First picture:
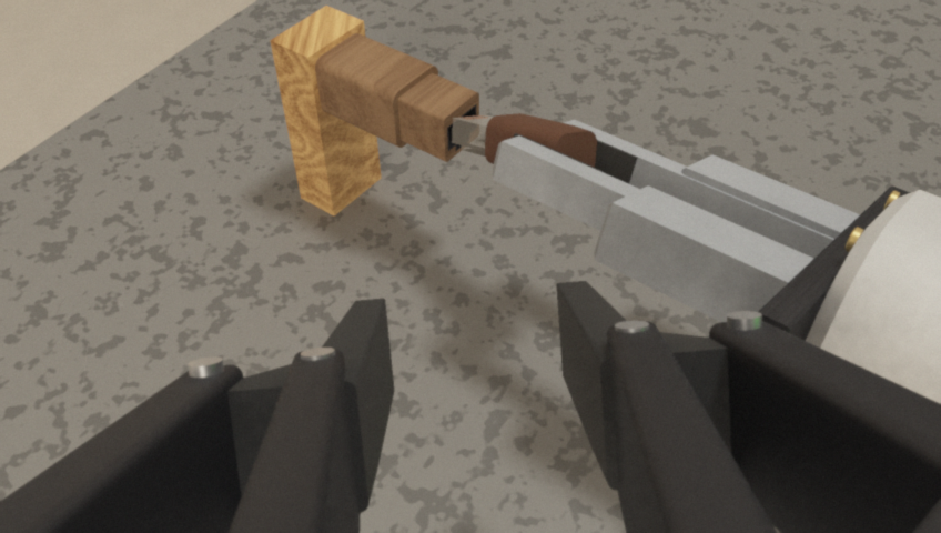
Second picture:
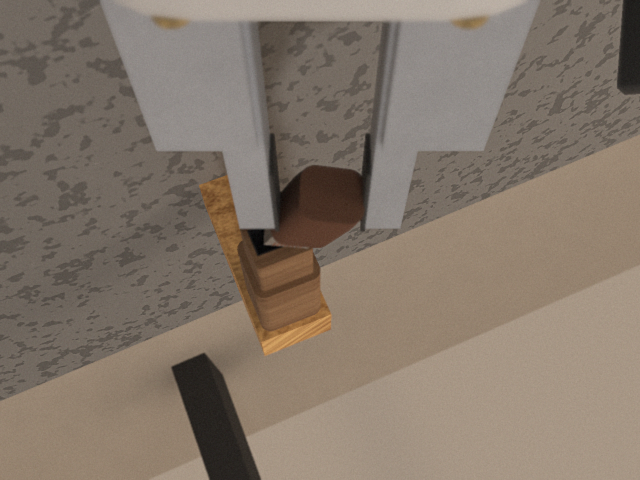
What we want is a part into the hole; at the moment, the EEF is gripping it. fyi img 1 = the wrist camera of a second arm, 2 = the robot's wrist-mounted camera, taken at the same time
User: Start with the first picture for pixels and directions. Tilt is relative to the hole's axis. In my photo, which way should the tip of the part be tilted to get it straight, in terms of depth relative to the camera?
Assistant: Toward the camera
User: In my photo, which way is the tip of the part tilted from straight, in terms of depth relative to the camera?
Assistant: Away from the camera
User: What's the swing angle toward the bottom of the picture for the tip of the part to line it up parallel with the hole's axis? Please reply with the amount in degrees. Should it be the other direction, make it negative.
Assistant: -6
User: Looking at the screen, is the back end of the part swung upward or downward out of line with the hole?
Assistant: upward
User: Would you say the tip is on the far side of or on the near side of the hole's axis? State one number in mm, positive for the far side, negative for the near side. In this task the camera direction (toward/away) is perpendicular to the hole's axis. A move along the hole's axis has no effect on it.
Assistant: -3.5
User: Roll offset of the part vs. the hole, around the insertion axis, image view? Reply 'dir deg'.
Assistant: cw 23
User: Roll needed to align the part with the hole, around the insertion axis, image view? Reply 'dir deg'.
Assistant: ccw 23
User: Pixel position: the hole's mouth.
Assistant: (462, 127)
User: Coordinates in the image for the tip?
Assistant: (468, 128)
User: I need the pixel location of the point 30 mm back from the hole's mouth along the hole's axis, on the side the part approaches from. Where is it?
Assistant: (553, 169)
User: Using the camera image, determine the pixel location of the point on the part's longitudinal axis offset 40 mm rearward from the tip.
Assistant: (574, 156)
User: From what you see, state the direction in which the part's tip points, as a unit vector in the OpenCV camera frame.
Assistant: [-0.64, -0.27, 0.72]
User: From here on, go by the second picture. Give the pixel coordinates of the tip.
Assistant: (286, 234)
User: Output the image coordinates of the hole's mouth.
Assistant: (275, 234)
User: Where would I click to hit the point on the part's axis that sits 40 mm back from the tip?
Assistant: (332, 194)
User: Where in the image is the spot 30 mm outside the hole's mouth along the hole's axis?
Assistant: (268, 176)
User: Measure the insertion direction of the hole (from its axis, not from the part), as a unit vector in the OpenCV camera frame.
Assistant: [0.00, 0.43, 0.90]
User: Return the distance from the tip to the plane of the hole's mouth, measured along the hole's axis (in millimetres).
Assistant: 3.8 mm
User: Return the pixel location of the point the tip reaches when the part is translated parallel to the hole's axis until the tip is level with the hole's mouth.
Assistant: (287, 240)
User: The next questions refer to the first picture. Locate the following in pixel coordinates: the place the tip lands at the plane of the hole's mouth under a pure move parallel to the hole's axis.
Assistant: (457, 123)
